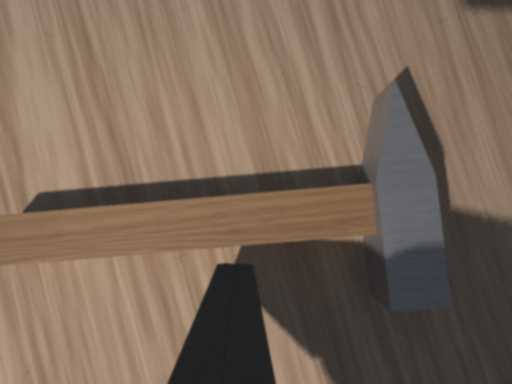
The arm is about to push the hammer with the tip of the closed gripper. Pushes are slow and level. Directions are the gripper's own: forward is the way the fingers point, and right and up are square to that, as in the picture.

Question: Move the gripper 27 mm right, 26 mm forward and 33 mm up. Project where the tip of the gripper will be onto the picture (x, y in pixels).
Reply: (299, 175)

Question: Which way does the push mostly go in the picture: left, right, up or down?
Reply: up

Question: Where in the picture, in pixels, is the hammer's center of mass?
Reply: (373, 215)

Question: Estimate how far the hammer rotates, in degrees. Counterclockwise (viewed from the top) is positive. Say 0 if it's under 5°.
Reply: -38

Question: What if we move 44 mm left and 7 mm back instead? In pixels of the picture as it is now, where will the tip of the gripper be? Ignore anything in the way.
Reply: (127, 285)

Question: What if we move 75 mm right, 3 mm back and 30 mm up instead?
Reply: (441, 227)
